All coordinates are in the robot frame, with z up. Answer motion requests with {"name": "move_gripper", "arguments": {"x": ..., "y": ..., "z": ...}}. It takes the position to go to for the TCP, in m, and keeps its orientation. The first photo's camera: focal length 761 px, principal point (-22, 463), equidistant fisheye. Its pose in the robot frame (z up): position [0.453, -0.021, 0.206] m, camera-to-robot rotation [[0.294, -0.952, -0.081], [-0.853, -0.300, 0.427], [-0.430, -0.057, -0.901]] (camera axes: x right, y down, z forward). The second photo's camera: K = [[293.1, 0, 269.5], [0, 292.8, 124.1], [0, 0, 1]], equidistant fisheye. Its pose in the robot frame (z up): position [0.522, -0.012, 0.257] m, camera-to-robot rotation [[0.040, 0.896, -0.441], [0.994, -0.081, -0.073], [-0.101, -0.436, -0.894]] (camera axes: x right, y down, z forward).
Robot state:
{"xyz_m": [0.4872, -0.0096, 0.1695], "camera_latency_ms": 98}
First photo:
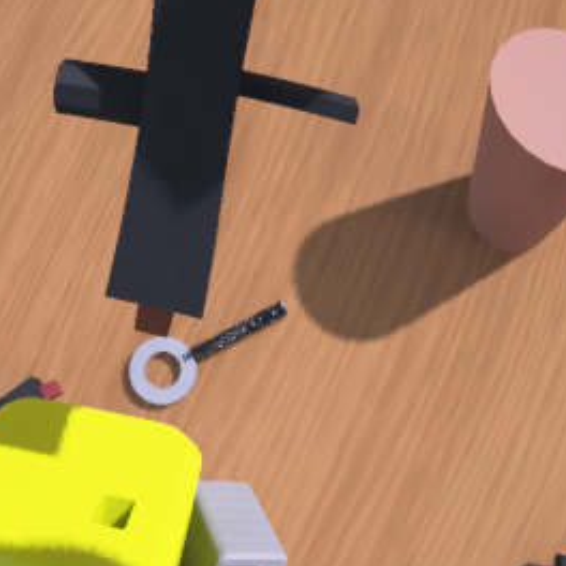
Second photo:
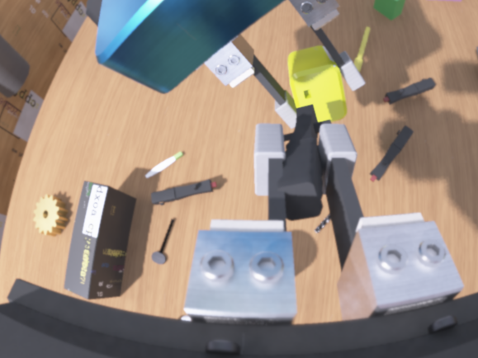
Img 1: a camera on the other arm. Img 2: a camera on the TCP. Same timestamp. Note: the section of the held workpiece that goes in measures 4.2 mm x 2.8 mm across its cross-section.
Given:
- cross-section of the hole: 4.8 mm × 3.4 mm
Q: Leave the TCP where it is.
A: {"name": "move_gripper", "arguments": {"x": 0.4872, "y": -0.0096, "z": 0.1695}}

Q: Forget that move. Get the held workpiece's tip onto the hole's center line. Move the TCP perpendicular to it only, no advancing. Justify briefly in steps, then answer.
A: Now at [0.4872, -0.0096, 0.1695]
Move by [-0.0001, 0.0015, 0.0002]
x: 0.4872 - 0.0001 = 0.4871
y: -0.0096 + 0.0015 = -0.0081
z: 0.1695 + 0.0002 = 0.1697
Answer: {"name": "move_gripper", "arguments": {"x": 0.4871, "y": -0.0081, "z": 0.1697}}
